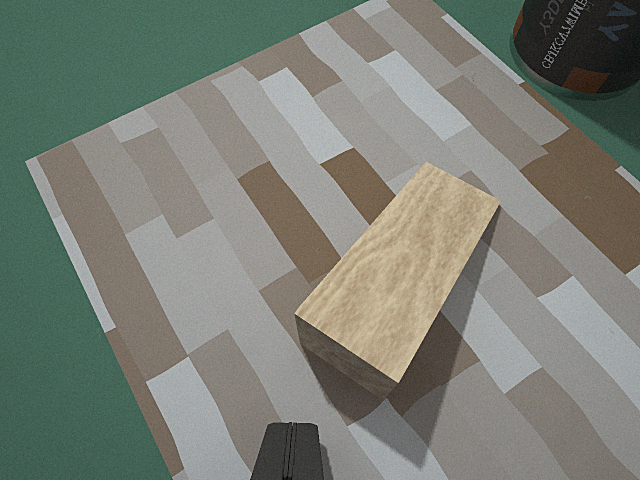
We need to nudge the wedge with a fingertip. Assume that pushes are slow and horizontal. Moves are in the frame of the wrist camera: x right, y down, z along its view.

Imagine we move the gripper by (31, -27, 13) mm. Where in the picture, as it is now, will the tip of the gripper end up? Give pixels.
(383, 337)

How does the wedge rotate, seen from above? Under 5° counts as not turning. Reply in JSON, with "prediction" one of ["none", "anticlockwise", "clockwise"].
{"prediction": "anticlockwise"}
